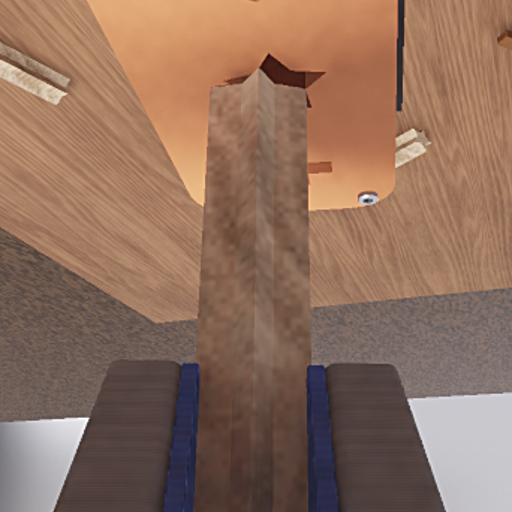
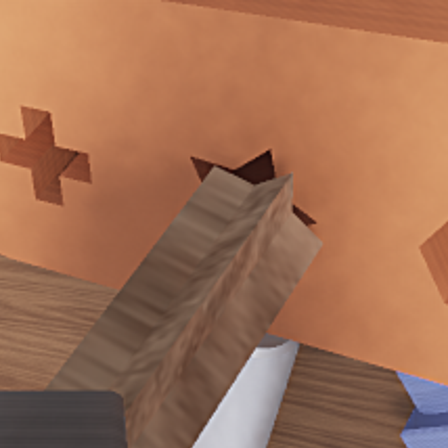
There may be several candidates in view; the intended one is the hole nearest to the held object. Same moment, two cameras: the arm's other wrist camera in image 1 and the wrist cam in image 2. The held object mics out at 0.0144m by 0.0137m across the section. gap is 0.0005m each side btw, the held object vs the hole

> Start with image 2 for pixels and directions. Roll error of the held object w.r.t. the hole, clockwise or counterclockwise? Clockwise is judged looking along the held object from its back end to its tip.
Clockwise
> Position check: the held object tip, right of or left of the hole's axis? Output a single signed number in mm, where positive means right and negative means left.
2.0
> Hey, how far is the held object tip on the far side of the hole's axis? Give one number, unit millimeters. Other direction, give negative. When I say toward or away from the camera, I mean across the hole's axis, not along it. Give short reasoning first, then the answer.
Image 2: tip at [261, 214], hole at [245, 205]
Image 1: tip at [258, 94], hole at [276, 86]
Let g be the gap along the axis, d the offset away from image 2's camera, and s the offset to the right in image 2
s ≈ 2.0 mm
In image 2 it looks -0.2 mm out along the axis: 0.69 g + 0.72 d - 0.01 s = -0.2
In image 1 it looks -2.8 mm across the axis (right is positive): 0.95 d + 0.32 s = -2.8
Solving: g = 3.5 mm, d = -3.6 mm
Final answer: -3.6
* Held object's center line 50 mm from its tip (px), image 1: [252, 434]
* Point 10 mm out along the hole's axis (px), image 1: [276, 140]
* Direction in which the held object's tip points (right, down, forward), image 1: [0.01, -0.89, 0.46]
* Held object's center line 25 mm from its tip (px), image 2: [155, 365]
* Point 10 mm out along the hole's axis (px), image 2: [207, 259]
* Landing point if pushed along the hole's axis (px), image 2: [274, 195]
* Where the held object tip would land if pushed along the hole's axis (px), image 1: [258, 74]
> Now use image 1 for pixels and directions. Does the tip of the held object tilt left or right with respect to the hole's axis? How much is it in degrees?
0°
